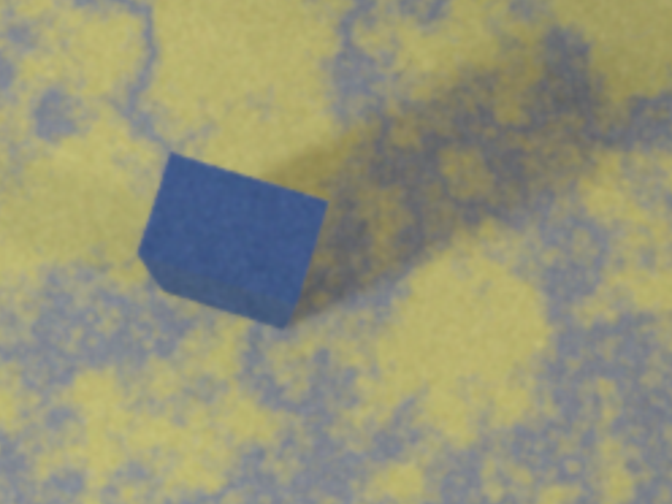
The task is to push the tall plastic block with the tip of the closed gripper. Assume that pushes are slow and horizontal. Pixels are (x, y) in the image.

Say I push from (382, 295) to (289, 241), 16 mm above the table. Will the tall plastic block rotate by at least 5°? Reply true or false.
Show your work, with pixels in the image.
In the image, it goes mostly left.
The center of mass is at (234, 252). Projected to the push's height, it's at (235, 264).
The push's line passes above the center of mass.
Pushing left, above the center of mass, turns it counterclockwise.
Answer: true
